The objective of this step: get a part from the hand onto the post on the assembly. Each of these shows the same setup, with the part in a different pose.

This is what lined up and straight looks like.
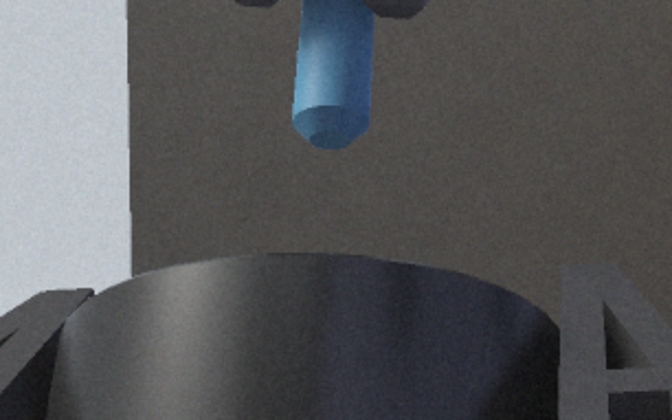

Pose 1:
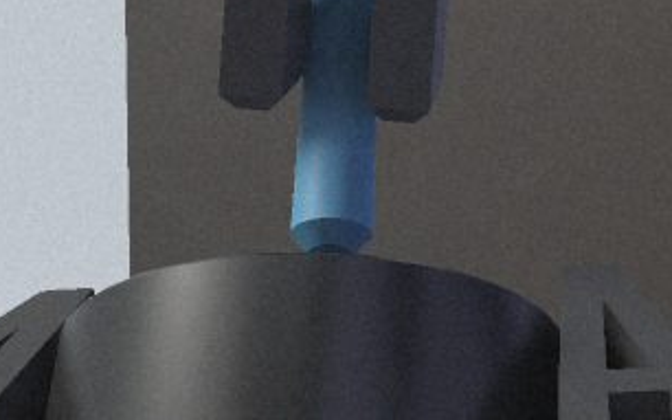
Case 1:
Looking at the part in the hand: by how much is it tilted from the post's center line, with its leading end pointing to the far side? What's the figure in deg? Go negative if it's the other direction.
0.0
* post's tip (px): [330, 253]

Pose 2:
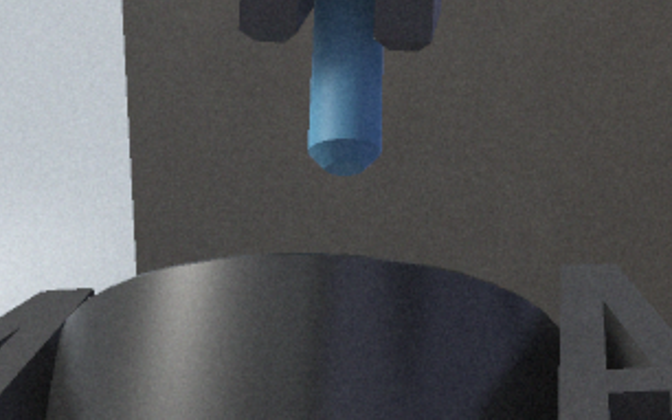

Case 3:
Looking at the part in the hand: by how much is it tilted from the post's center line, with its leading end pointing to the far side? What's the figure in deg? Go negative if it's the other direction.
4.8
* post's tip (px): [344, 168]

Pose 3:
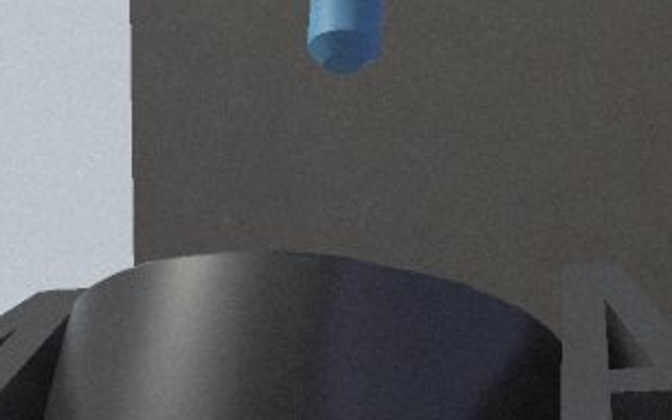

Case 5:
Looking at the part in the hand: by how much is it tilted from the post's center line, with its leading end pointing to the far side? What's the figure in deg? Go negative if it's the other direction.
-1.1
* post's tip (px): [343, 63]

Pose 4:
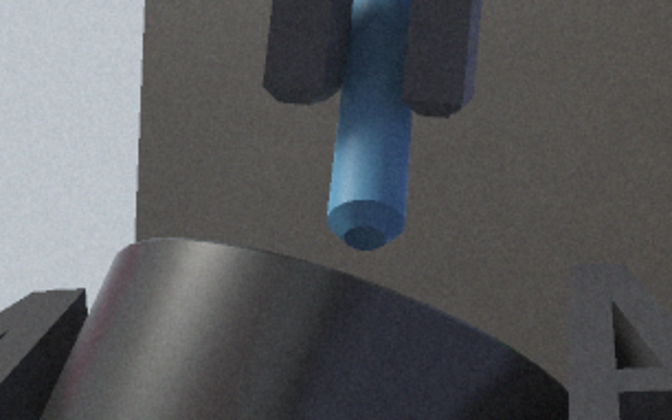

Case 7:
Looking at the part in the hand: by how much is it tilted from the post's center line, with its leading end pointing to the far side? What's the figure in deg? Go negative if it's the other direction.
-15.0
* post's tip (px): [364, 238]

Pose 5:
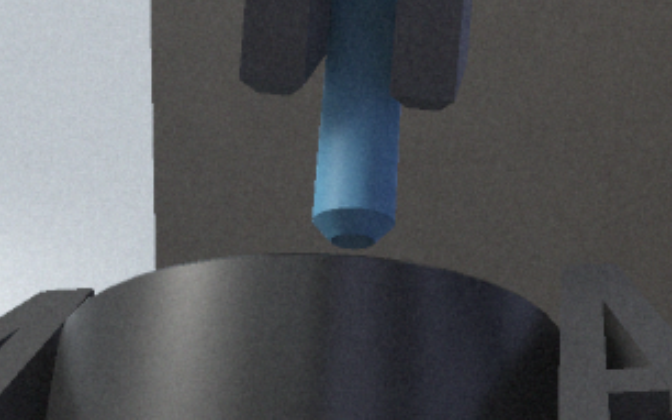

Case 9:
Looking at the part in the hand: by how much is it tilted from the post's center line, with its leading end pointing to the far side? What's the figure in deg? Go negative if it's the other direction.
3.7
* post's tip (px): [352, 241]

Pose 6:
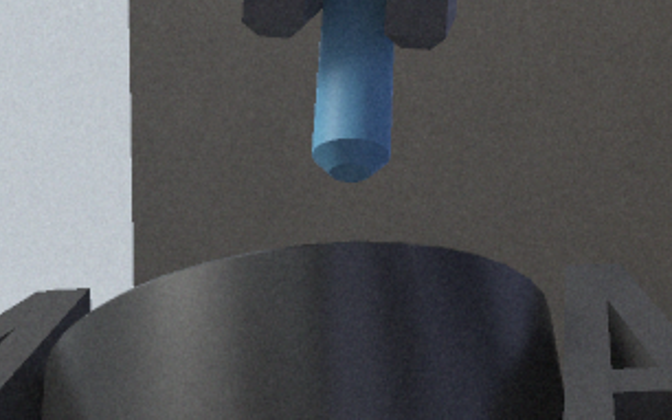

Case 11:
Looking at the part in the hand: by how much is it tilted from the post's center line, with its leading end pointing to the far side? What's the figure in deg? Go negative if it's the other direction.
1.8
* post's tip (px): [350, 173]

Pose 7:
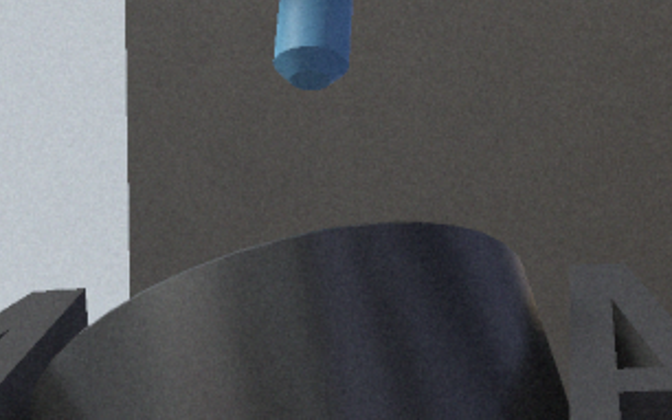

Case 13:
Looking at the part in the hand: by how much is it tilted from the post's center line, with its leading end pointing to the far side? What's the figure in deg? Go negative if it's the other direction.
3.8
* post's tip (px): [310, 80]
